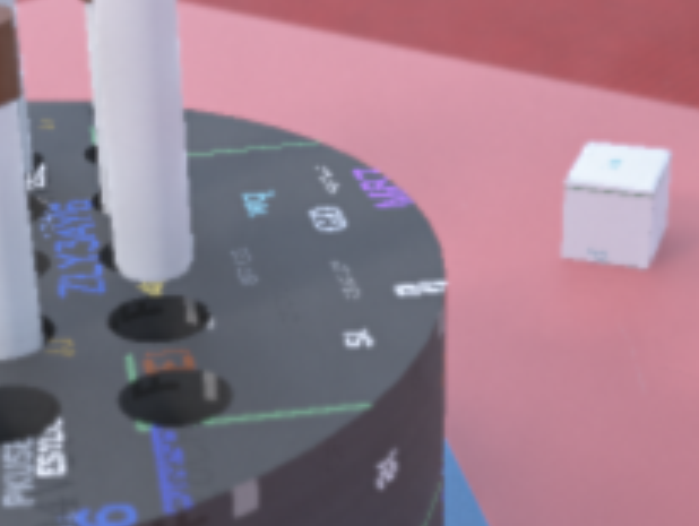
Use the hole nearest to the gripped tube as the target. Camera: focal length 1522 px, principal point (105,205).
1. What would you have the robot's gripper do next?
It's lined up and straight, so push it straight in.

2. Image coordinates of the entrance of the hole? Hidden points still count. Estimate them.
(158,318)

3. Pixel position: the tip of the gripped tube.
(154,266)

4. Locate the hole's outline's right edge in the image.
(211,314)

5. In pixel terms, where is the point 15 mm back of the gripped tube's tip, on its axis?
(144,132)

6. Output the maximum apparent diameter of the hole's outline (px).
105

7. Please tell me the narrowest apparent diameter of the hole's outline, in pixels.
48

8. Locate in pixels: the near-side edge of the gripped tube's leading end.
(155,281)

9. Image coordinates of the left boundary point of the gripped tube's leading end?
(120,268)

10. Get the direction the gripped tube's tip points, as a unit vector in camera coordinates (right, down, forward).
[0.08, 0.92, 0.39]

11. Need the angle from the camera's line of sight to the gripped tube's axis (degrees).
64

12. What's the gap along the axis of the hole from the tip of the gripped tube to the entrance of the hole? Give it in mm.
6 mm

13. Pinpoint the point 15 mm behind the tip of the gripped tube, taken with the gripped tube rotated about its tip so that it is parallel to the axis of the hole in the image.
(144,132)

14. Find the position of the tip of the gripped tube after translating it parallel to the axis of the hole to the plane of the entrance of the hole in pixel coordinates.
(158,319)
